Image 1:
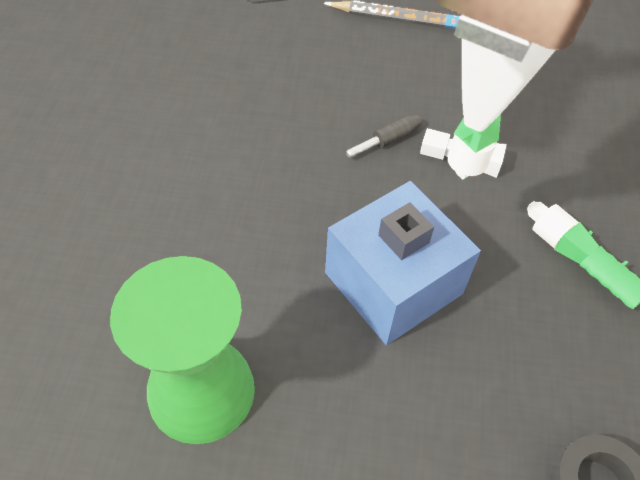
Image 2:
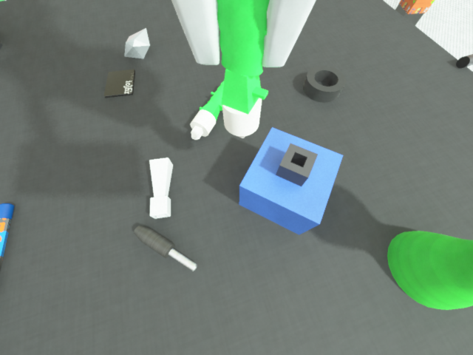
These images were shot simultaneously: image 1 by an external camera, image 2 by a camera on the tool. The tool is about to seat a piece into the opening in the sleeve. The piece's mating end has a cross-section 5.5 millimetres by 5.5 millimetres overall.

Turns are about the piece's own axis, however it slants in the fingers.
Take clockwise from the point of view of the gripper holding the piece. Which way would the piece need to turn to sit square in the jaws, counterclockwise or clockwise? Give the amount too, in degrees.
26° counterclockwise
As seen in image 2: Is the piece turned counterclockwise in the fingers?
No
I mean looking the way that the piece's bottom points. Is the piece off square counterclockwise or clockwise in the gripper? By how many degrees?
26° clockwise
